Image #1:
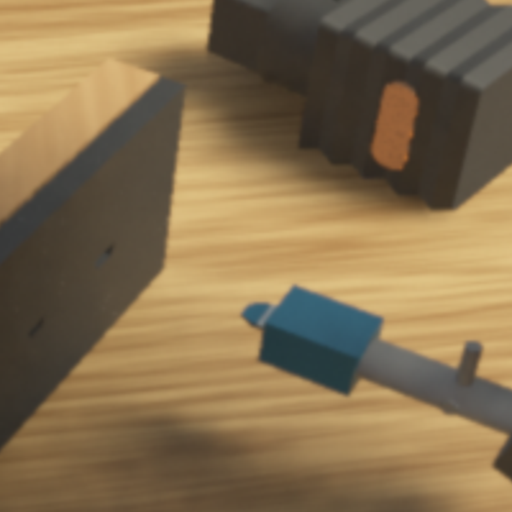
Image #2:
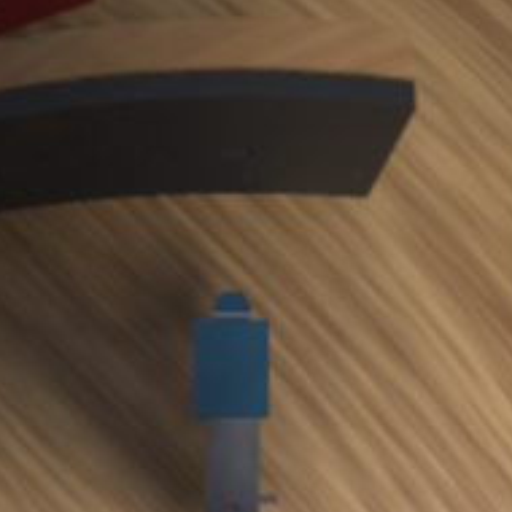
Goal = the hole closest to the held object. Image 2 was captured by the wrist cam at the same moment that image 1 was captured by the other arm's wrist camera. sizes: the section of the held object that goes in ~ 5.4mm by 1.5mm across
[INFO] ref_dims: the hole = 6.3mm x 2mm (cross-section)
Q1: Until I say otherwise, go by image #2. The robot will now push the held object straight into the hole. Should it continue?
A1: Yes. It's lined up and straight, so guide it straight in.
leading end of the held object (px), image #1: (244, 310)
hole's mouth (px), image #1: (104, 257)
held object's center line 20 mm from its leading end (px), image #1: (376, 361)
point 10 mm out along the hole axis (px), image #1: (165, 280)
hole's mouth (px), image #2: (232, 154)
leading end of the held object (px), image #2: (232, 292)
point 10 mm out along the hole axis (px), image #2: (232, 212)
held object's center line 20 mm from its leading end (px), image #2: (232, 427)
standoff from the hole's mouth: 22.6 mm
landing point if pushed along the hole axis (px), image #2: (232, 154)
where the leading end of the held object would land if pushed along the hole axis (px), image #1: (104, 257)

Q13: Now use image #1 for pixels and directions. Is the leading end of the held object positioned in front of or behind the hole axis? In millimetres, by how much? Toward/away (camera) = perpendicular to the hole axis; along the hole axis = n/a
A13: 0.0 mm
